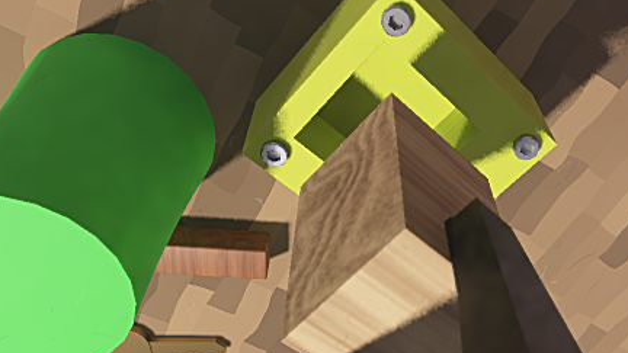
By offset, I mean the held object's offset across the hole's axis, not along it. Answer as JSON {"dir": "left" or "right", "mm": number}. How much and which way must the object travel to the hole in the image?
{"dir": "left", "mm": 1}

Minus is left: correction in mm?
-1 mm

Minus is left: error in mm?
1 mm

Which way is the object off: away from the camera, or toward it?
toward

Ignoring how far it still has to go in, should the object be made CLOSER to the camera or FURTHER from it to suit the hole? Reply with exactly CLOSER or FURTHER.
FURTHER

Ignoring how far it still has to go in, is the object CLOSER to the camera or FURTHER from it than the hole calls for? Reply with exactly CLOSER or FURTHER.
CLOSER
